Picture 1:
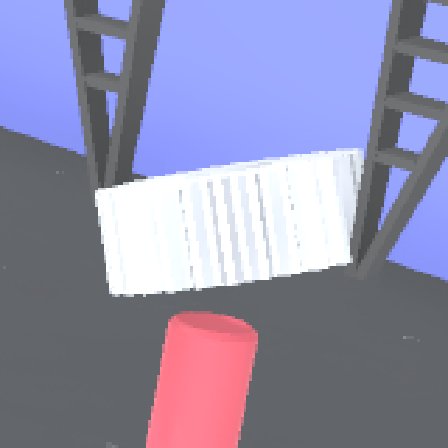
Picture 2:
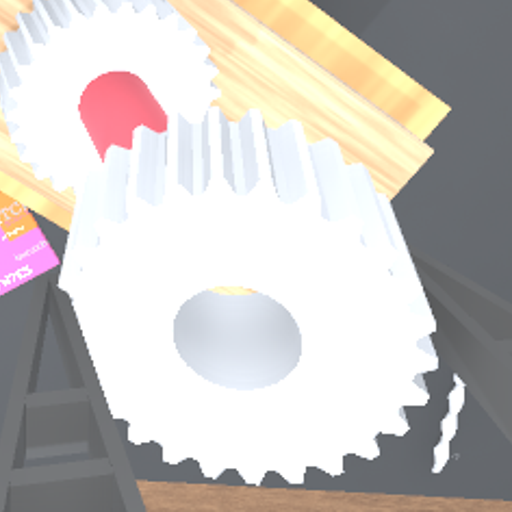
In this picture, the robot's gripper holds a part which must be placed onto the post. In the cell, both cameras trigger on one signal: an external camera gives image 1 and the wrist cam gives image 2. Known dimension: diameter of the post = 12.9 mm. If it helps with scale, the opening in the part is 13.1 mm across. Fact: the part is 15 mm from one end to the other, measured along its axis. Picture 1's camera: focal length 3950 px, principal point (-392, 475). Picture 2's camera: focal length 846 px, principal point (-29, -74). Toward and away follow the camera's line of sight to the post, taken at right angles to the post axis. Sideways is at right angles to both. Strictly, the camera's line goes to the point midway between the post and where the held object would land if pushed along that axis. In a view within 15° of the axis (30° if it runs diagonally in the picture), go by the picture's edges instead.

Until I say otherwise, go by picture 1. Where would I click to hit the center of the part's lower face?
(242, 272)
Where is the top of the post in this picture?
(214, 322)
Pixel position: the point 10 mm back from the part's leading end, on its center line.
(232, 203)
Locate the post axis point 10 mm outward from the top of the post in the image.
(227, 255)
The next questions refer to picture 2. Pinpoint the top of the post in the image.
(199, 245)
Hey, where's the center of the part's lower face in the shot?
(229, 249)
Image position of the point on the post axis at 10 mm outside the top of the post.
(231, 298)
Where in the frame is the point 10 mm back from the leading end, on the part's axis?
(233, 307)
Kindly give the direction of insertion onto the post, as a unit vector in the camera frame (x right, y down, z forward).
[-0.12, -0.27, 0.96]
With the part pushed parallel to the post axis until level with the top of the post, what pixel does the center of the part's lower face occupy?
(207, 214)
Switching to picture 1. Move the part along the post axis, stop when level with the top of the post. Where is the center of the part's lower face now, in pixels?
(233, 319)
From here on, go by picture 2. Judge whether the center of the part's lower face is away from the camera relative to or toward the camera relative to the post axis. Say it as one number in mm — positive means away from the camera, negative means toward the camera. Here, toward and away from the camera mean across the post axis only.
-3.6
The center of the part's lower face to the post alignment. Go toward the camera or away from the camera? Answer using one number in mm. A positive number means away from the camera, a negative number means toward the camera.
3.6
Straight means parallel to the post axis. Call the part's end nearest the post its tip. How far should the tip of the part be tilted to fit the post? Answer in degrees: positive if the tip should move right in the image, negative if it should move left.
-18.0°
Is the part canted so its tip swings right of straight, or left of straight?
Right
